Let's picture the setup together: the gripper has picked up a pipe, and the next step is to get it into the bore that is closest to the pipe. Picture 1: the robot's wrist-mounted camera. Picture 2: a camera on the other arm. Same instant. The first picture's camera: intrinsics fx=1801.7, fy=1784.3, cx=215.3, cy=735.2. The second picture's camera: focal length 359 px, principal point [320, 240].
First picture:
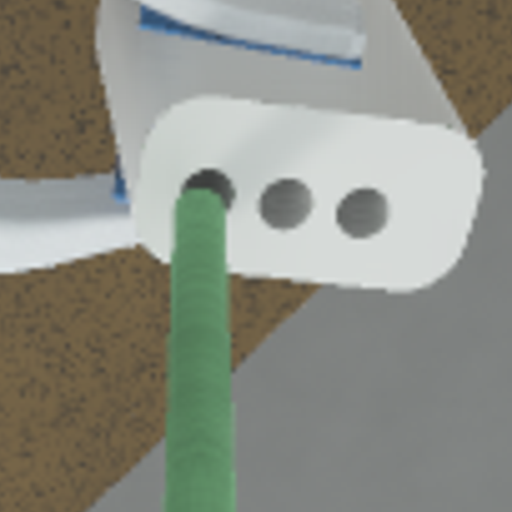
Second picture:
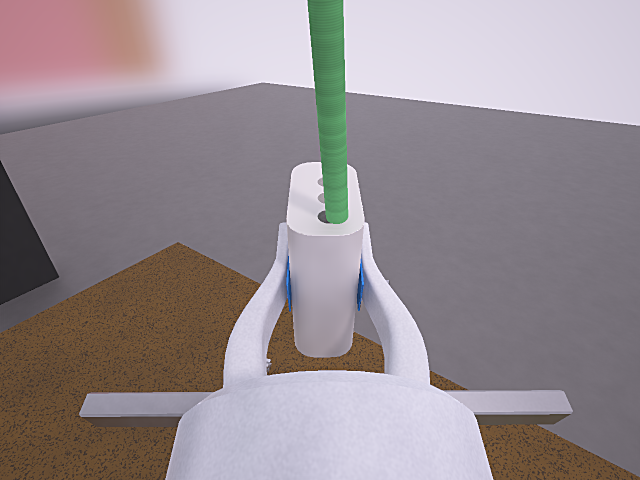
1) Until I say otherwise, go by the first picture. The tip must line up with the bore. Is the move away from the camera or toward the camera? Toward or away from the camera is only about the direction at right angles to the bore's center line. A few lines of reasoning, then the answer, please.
The first picture: tip at [199, 213], bore at [207, 195]
The second picture: tip at [337, 216], bore at [329, 216]
Let g be the gap along the axis, d the offset away from the first picture's camera, and s the offset to the right in the first picture
s ≈ -1.6 mm
In the first picture it looks 1.8 mm out along the axis: 0.44 g + 0.9 d + 0.01 s = 1.8
In the second picture it looks 0.2 mm out along the axis: 0.82 g + 0.26 d + 0.51 s = 0.2
Solving: g = 0.7 mm, d = 1.7 mm
Answer: Toward
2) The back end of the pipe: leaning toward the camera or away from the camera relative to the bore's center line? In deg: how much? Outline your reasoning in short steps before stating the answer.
Tip at [199, 213]
50 mm back along its center line: [199, 378]
If it were straight, that would be at [256, 418]
The difference has a component of 51.7 px toward the camera
At about 7.96 px/mm, that's 51.7 / 7.96 = 6.5 mm
Its back end leans asin(6.5 / 50) = 7° that way, so its tip points away from the camera
Answer: 7° toward
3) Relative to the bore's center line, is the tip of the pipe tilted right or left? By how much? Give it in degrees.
5° right
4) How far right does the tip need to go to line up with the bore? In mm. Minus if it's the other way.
1.6
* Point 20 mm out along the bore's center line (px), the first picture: [228, 268]
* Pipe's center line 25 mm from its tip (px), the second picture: [333, 142]
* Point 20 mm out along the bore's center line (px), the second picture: [331, 155]
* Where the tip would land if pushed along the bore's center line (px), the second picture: [337, 218]
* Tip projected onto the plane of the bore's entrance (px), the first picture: [198, 211]
